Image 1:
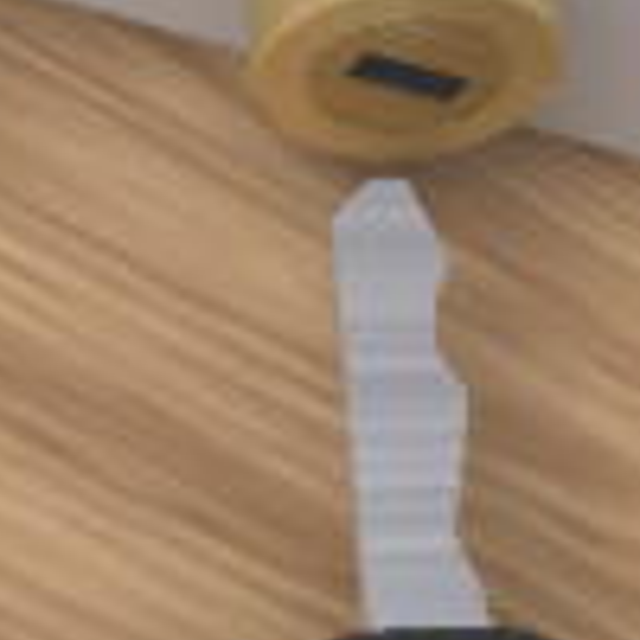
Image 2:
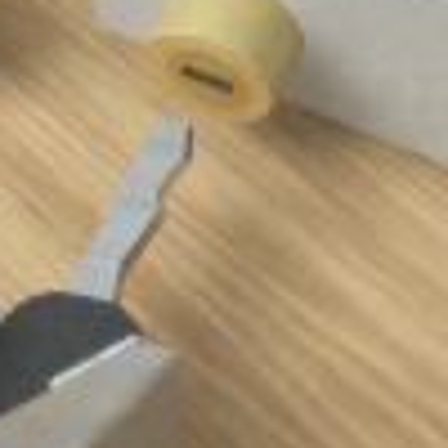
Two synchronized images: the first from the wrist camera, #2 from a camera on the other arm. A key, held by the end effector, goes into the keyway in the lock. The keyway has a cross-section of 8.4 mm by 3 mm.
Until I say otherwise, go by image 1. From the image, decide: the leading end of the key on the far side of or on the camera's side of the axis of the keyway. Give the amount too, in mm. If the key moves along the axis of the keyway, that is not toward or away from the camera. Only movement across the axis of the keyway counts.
far side, 2.3 mm
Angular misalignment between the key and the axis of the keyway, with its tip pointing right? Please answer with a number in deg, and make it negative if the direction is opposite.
-1
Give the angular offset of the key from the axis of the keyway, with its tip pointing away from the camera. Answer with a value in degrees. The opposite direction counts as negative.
0
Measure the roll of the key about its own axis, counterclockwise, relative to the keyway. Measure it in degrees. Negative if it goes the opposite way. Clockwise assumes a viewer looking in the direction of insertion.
24
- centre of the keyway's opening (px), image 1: (407, 77)
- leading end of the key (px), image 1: (384, 189)
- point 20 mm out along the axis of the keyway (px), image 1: (429, 338)
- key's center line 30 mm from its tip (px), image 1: (426, 603)
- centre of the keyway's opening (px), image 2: (207, 79)
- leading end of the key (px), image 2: (184, 125)
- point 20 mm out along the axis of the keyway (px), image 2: (150, 183)
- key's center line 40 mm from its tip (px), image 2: (67, 349)
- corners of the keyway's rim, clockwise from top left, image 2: (182, 63), (233, 83), (232, 94), (181, 74)
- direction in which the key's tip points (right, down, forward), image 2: [0.43, -0.75, 0.51]
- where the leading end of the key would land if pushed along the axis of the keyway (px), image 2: (204, 89)
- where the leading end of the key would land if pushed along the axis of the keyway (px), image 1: (377, 99)
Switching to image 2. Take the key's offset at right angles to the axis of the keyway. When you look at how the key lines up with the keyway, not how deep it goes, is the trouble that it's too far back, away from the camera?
Yes
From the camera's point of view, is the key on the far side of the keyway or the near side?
The far side
